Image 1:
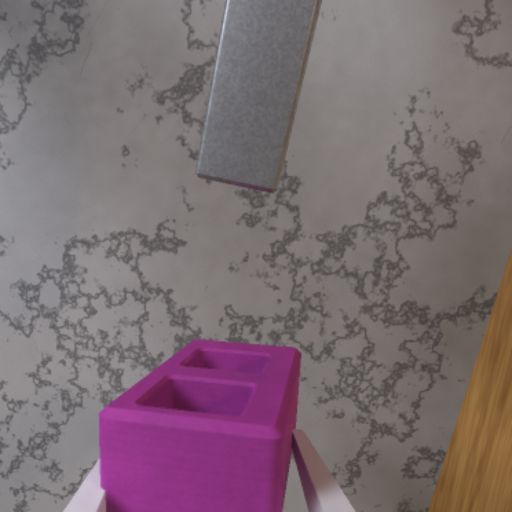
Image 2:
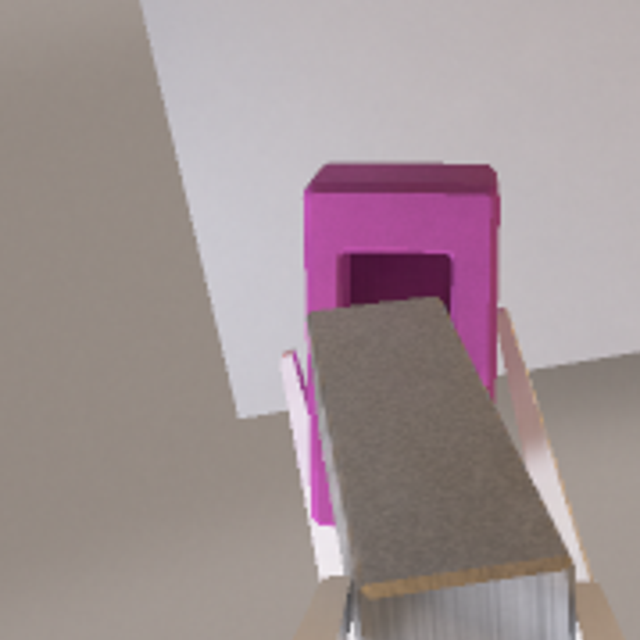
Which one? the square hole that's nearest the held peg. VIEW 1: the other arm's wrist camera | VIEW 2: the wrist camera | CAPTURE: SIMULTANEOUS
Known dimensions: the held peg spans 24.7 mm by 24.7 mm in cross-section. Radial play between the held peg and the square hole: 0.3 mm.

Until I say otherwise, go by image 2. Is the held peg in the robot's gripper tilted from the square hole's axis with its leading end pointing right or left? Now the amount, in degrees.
left, 11°

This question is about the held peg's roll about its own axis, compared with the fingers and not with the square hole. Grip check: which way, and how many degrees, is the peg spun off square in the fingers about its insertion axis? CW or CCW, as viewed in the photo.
CCW 4°

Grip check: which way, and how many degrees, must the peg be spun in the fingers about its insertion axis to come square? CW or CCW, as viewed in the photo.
CW 4°

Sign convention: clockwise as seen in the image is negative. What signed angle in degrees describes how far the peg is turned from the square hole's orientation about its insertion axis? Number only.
5

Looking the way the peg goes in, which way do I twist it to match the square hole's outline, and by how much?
Clockwise, 5°

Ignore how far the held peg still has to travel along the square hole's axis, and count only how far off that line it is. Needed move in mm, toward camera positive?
-4.4 mm

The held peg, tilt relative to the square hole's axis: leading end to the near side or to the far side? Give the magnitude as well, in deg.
near side, 2°

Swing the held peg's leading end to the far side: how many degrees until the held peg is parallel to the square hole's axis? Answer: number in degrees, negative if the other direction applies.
2
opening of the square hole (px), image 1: (228, 359)
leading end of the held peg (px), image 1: (238, 185)
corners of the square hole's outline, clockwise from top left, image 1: (181, 365), (201, 347), (269, 353), (260, 372)
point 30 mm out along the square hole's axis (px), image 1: (231, 269)
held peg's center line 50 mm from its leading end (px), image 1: (275, 5)
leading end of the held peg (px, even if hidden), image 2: (379, 364)
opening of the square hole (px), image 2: (395, 307)
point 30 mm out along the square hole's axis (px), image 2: (387, 345)
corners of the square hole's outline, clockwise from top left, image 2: (339, 252), (451, 254), (450, 361), (341, 359)
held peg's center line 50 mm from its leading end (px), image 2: (419, 490)
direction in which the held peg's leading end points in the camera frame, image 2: [-0.16, -0.36, 0.92]
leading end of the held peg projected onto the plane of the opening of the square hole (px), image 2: (396, 288)
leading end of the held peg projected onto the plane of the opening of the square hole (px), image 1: (231, 356)

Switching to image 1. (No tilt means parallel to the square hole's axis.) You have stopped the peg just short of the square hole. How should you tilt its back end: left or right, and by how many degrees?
Left, 10°
